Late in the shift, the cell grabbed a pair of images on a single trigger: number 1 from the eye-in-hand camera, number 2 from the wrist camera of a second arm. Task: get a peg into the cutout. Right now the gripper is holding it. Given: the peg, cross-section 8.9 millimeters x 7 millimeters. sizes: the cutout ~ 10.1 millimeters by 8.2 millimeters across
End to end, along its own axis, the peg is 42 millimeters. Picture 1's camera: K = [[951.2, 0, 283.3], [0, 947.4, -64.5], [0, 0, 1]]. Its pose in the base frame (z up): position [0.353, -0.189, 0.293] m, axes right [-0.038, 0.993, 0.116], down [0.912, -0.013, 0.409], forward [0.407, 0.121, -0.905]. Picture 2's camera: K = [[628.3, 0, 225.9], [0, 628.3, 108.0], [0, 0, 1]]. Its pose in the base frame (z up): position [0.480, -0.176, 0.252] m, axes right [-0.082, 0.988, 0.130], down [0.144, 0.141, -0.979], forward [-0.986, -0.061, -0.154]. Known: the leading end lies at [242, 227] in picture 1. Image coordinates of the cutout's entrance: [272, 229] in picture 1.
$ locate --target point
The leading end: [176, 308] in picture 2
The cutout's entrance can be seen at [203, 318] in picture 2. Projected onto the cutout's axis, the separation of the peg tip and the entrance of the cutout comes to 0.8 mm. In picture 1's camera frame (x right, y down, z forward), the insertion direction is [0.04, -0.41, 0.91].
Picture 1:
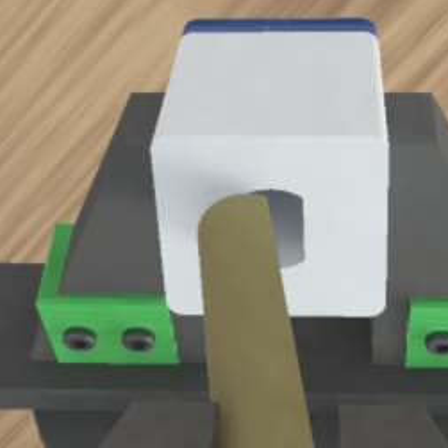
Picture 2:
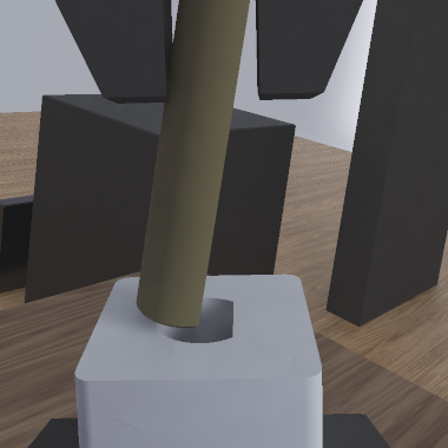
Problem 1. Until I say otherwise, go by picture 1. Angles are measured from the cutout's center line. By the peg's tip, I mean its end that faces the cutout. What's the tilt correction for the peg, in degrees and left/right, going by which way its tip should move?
10° right
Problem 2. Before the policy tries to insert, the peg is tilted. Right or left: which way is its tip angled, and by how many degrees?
Left, 10 degrees
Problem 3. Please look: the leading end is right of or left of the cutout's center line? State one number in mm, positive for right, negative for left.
-3.0
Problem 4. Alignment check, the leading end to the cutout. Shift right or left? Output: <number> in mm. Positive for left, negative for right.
-3.0
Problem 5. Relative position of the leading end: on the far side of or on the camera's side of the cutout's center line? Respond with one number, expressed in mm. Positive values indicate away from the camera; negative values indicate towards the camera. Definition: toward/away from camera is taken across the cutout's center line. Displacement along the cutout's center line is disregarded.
-0.6
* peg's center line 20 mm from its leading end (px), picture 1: [267, 399]
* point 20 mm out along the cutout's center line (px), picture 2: [197, 134]
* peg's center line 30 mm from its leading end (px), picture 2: [219, 31]
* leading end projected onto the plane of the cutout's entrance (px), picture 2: [177, 315]
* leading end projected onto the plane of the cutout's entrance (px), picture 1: [242, 222]
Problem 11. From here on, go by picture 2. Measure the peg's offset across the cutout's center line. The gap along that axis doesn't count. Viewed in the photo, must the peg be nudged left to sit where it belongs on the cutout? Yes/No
No
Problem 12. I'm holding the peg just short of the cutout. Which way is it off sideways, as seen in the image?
Left.
